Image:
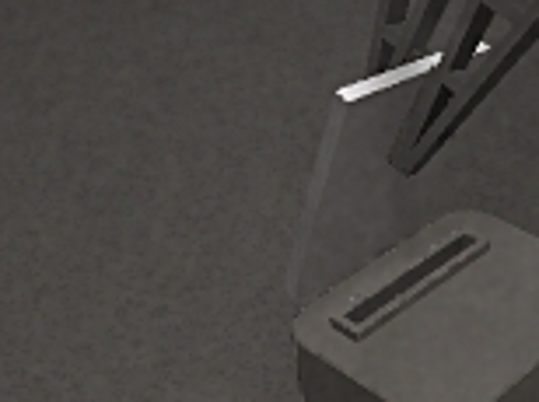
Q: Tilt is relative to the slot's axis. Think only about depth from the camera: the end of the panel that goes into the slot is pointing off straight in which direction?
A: Away from the camera

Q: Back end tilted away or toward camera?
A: toward

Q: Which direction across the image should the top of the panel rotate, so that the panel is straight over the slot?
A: Left

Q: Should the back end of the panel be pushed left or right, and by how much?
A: Left, 16°

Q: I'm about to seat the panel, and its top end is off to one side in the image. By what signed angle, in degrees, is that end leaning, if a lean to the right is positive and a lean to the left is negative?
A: 16°

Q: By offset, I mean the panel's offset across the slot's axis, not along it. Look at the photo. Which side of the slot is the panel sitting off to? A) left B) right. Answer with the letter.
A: A

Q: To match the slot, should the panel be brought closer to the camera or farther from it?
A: Farther
